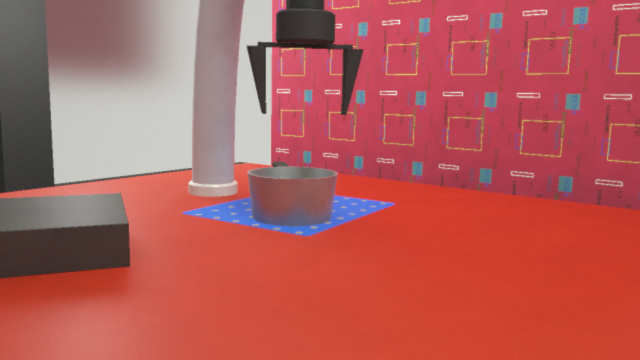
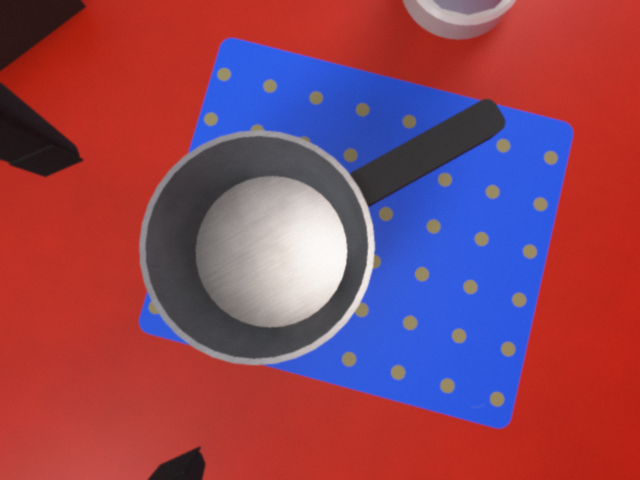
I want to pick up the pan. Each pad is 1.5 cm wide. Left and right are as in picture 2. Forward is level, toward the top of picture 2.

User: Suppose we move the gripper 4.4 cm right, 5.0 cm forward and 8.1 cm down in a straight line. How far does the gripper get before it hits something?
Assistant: All the way
